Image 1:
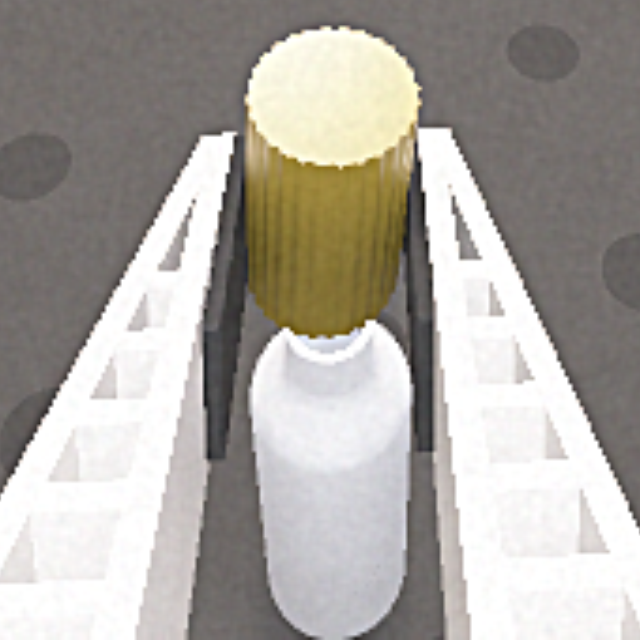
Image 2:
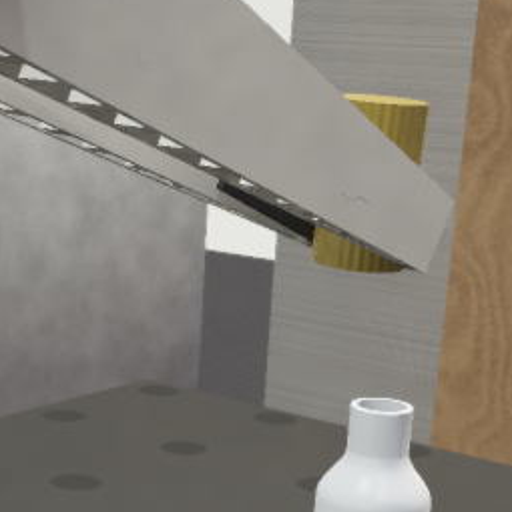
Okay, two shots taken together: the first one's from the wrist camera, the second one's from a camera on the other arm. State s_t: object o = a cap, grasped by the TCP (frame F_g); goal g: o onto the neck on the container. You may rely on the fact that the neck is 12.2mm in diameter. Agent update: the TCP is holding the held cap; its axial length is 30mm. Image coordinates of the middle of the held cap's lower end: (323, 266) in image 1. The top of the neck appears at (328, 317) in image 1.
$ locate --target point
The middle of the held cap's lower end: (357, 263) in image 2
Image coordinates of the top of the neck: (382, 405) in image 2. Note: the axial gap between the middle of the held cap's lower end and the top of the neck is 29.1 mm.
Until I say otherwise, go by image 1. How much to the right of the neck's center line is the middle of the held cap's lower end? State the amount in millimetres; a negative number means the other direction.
-0.5
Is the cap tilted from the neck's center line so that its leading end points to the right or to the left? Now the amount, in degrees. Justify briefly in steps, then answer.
Leading end at (323, 266)
30 mm back along its center line: (333, 94)
If it were straight, that would be at (317, 98)
The difference has a component of 16.7 px to the right
At about 10.0 px/mm, that's 16.7 / 10.0 = 1.7 mm
Its top leans asin(1.7 / 30) = 3° that way, so its leading end points to the left
Final answer: Left, 3 degrees
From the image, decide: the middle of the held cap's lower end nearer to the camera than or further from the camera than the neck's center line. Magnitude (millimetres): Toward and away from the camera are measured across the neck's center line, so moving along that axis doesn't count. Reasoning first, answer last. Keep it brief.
Image 1: leading end at (323, 266), neck at (328, 317)
Image 2: leading end at (357, 263), neck at (382, 405)
Let g be the gap along the axis, d the offset away from image 1's camera, and s the offset to the right in image 1
s ≈ -0.5 mm
In image 1 it looks 5.4 mm out along the axis: 0.5 g + 0.87 d = 5.4
In image 2 it looks 26.3 mm out along the axis: 0.97 g + 0.19 d - 0.16 s = 26.3
Solving: g = 29.1 mm, d = -10.5 mm
Final answer: Nearer, 10.5 mm
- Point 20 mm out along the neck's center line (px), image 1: (326, 230)
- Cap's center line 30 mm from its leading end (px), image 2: (380, 100)
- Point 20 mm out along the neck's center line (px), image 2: (391, 306)
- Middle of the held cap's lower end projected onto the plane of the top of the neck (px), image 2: (344, 411)
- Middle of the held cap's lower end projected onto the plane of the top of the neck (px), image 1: (327, 395)
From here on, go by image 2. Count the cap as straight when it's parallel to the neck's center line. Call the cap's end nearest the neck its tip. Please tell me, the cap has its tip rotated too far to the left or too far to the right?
Too far to the left.
